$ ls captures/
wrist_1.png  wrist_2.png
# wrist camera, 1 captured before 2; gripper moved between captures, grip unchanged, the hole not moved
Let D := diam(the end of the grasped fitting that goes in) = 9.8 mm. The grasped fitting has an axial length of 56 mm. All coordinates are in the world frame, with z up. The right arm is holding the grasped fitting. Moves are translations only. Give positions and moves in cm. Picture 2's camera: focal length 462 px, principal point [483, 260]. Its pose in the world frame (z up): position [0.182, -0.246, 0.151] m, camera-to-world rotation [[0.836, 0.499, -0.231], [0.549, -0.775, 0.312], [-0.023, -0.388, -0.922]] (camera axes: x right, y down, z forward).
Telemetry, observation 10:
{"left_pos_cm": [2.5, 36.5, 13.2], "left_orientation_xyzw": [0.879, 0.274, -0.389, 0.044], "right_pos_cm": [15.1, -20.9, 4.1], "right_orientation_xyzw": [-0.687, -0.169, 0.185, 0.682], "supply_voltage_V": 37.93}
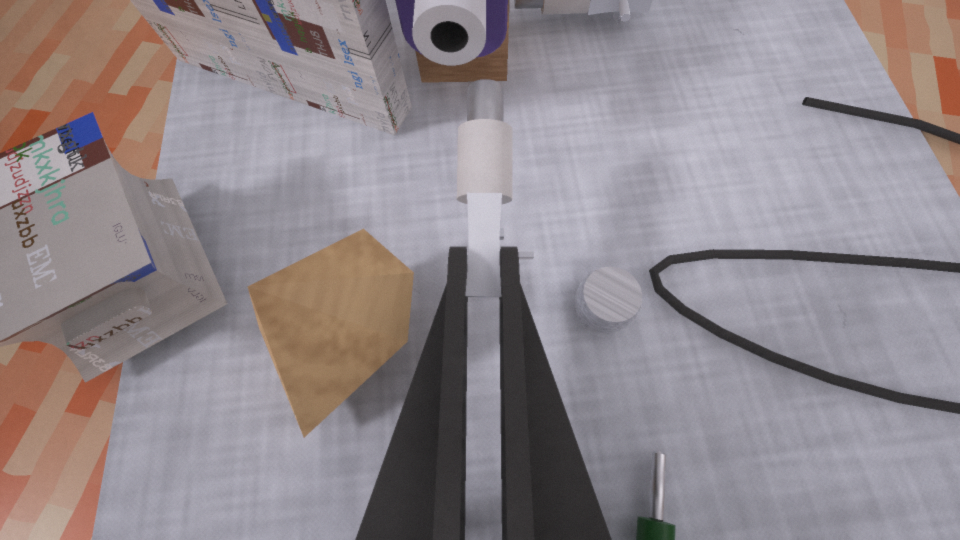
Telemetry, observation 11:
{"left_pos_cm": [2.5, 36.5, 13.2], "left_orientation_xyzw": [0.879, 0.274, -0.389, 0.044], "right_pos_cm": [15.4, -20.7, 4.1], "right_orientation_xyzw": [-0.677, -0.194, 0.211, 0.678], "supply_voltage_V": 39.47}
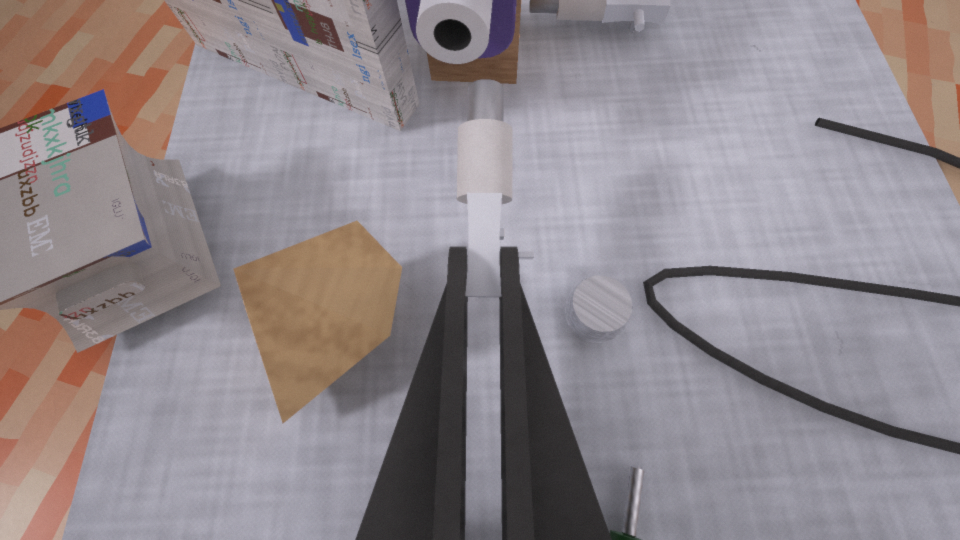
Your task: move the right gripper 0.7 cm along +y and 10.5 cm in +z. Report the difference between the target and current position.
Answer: [0.0, 0.7, 10.5]
